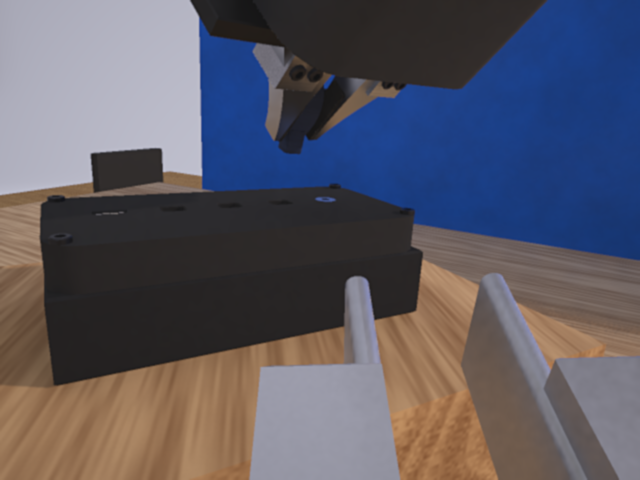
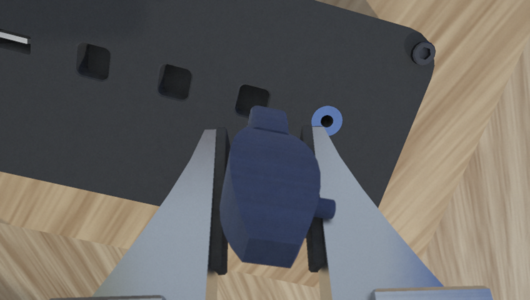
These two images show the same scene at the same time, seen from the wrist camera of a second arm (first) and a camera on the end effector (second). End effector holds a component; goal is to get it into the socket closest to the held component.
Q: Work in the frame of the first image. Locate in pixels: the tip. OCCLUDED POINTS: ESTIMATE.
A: (289, 150)
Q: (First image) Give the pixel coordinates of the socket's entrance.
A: (279, 202)
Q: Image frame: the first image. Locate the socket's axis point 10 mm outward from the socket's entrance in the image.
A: (280, 179)
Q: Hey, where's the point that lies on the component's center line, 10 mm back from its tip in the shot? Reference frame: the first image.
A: (294, 128)
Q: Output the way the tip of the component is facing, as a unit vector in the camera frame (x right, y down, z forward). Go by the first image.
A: [-0.23, 0.87, 0.44]
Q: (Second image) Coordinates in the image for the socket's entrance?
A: (252, 102)
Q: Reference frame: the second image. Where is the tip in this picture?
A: (266, 123)
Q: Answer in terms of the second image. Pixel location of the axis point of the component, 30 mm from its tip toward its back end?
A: (269, 214)
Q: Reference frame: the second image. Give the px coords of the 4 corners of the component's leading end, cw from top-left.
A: (252, 104), (286, 111), (278, 140), (246, 134)
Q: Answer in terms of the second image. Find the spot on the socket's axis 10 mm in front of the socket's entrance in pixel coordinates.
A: (250, 109)
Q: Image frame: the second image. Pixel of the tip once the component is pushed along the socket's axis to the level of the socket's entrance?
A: (265, 104)
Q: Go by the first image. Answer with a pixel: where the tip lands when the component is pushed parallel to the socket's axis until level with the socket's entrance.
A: (287, 201)
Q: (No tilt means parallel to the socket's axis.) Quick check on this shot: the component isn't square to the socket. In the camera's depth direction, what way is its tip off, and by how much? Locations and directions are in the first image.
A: Away from the camera, 11°
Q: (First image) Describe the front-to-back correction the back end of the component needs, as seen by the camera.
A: Leaning away from the camera
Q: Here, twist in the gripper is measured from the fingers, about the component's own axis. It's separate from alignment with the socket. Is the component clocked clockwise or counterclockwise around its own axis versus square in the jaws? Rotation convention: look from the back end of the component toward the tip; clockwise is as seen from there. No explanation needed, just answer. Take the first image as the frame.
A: clockwise
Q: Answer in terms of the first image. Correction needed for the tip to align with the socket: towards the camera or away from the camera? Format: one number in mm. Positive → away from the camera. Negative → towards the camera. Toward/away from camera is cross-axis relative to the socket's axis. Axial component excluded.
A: -2
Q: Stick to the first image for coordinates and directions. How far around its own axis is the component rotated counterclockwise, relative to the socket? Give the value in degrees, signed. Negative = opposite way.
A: 2
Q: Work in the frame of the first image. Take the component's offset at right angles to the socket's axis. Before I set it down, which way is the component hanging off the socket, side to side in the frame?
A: Right
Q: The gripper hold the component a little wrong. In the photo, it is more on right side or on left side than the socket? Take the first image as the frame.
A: Right side
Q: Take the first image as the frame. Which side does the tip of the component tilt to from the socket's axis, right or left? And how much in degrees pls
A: left, 10 deg
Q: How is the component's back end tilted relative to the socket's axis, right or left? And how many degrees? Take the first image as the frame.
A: right, 10 deg
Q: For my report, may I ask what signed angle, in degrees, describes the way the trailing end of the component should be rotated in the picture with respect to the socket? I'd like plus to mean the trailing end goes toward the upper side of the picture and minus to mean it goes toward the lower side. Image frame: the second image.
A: +15°
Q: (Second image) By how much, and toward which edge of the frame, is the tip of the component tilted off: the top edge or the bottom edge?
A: 15° toward the top edge
